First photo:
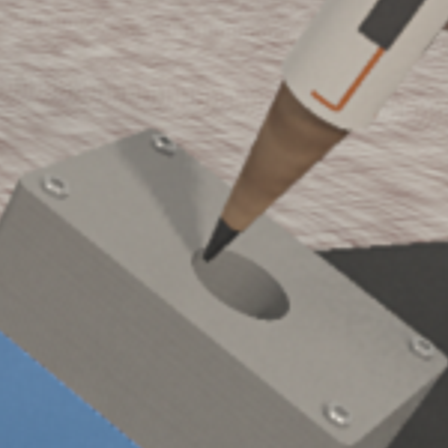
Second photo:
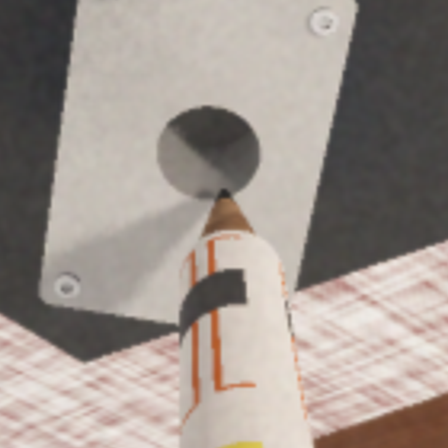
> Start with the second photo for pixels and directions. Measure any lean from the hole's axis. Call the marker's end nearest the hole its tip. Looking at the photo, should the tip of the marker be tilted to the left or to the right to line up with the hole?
To the right.
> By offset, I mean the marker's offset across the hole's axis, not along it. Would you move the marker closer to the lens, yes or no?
Yes
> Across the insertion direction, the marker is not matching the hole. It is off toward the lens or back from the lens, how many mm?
Back from the lens, 7 mm.
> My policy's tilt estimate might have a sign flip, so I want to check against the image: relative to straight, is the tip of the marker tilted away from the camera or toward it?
The tip is tilted away from the camera.
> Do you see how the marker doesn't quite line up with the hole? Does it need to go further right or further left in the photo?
It needs to go further left.
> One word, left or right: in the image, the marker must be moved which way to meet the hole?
left
